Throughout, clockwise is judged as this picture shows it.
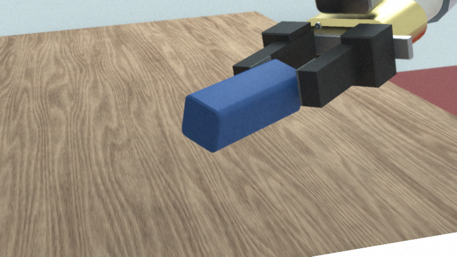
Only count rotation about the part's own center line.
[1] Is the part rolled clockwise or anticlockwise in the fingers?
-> Clockwise

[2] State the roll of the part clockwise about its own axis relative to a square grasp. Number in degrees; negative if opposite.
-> 20
